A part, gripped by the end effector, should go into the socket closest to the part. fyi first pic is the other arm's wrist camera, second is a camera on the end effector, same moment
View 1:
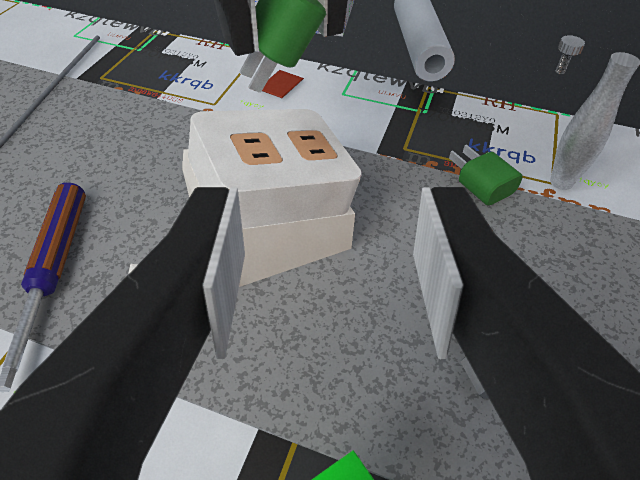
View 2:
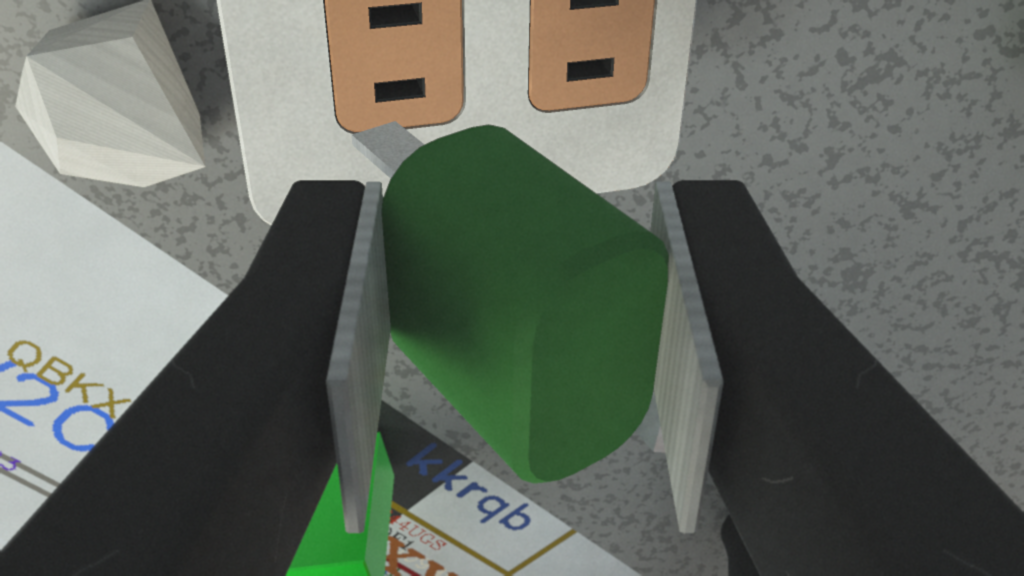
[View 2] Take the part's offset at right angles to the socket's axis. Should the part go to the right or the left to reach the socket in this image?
The right
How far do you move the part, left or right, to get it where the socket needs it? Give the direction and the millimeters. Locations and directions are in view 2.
9 mm right
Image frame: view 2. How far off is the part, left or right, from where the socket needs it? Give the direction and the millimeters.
9 mm left
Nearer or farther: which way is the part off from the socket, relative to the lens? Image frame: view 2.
Nearer
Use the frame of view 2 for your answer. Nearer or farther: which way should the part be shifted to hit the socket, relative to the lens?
Farther
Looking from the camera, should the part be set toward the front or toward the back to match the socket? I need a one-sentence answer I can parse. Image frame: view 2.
It should be set toward the back.
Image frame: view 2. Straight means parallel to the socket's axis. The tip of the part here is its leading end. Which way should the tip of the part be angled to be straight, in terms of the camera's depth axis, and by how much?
Away from the camera, 6°
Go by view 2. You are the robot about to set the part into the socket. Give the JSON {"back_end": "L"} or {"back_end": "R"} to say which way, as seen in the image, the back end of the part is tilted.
{"back_end": "R"}
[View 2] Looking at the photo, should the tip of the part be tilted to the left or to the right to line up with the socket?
To the right.
